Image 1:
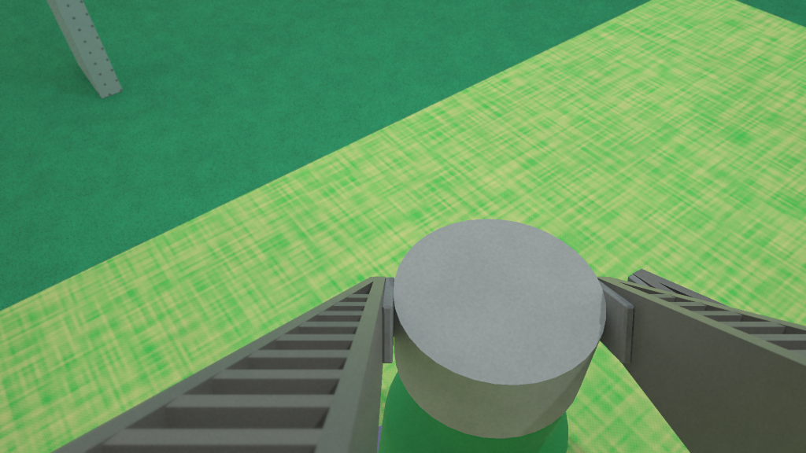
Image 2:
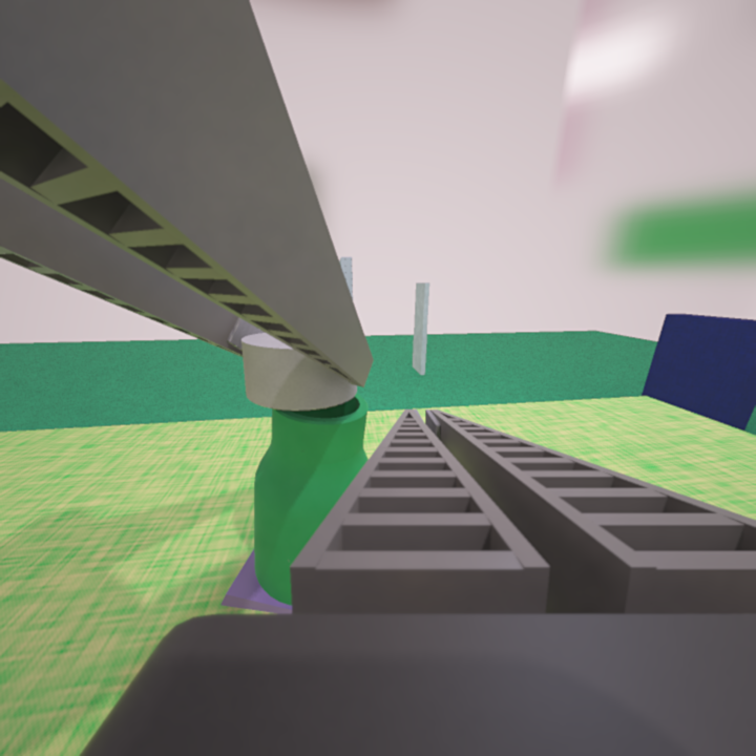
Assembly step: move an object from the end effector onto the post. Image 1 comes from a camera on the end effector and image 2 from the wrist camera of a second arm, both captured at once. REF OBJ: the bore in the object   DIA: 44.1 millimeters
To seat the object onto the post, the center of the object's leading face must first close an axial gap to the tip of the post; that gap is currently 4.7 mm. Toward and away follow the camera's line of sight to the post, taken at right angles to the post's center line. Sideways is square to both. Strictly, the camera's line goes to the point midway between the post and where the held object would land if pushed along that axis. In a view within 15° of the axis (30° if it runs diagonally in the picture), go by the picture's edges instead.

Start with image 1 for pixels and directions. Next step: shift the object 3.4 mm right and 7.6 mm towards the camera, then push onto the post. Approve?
Not yet. That move goes the wrong way. Swing the object's back end 5 degrees right and 2 degrees away from the camera, pivoting on its leading end. Shift the object 3.4 mm right and 7.6 mm away from the camera. Then guide it straight on.
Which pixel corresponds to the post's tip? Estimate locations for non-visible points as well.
(504, 342)
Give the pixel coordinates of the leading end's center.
(487, 349)
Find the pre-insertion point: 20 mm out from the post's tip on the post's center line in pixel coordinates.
(522, 295)
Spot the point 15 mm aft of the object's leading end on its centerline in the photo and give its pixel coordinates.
(494, 313)
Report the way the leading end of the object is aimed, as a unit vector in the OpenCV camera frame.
[0.00, 0.71, 0.70]
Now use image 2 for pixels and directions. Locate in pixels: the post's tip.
(321, 400)
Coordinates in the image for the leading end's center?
(303, 390)
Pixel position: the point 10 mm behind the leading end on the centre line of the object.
(303, 368)
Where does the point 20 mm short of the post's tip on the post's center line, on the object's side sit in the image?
(324, 358)
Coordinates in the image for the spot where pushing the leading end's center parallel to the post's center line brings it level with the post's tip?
(303, 400)
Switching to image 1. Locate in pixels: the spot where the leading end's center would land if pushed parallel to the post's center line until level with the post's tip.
(484, 359)
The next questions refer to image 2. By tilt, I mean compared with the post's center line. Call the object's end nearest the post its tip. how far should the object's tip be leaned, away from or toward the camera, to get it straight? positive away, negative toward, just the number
+3°
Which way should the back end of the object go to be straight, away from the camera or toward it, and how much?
Toward the camera, 3 degrees.
